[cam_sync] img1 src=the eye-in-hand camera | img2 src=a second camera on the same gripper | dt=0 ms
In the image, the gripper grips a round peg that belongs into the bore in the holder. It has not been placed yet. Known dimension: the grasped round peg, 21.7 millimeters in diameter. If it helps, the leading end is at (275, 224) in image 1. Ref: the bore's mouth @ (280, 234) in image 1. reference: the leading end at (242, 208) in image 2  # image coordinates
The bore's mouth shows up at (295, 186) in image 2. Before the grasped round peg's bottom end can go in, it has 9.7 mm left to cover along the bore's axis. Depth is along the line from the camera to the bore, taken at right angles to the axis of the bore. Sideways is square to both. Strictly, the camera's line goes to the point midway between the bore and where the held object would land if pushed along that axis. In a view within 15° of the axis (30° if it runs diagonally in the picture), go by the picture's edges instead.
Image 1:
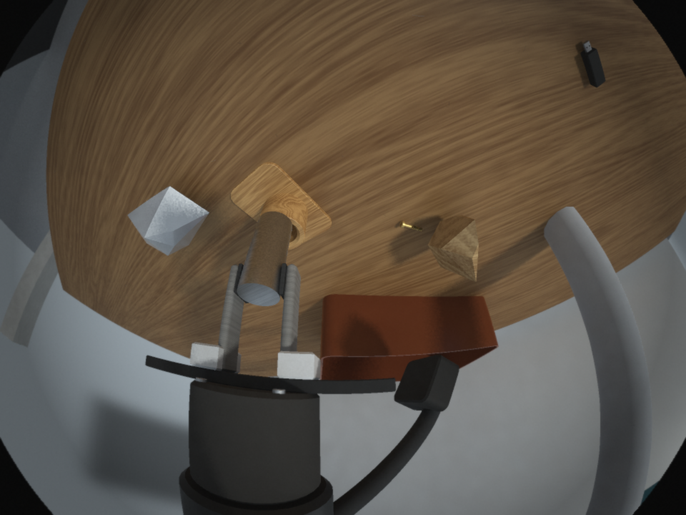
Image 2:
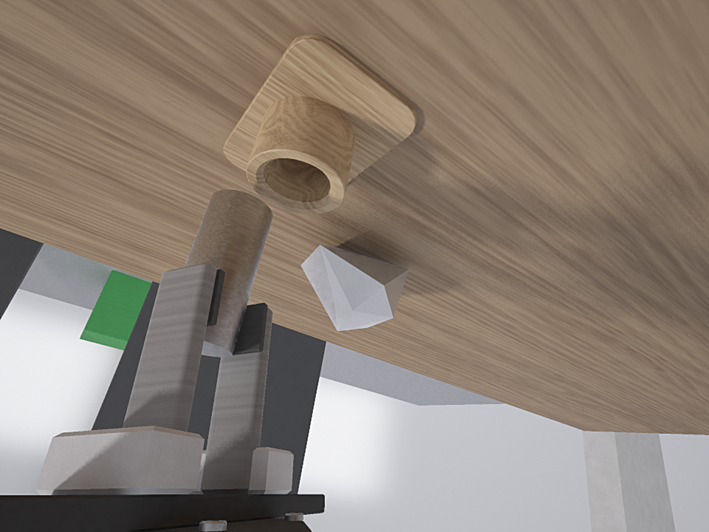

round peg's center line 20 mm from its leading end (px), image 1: (268, 249)
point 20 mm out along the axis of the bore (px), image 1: (275, 256)
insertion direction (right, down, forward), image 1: [-0.01, -0.78, 0.63]
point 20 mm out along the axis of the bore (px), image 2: (282, 234)
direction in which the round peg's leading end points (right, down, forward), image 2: [0.16, -0.89, 0.43]
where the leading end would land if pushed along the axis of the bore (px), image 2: (249, 186)
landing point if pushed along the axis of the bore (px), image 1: (277, 214)

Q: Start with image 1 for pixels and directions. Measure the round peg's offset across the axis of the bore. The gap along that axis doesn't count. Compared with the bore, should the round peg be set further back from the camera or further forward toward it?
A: Further back

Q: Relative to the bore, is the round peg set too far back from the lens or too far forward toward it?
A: Too far forward toward the lens, 17.4 mm.

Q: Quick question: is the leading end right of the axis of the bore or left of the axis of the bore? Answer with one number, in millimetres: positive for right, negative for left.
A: -4.6

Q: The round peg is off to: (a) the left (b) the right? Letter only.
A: a
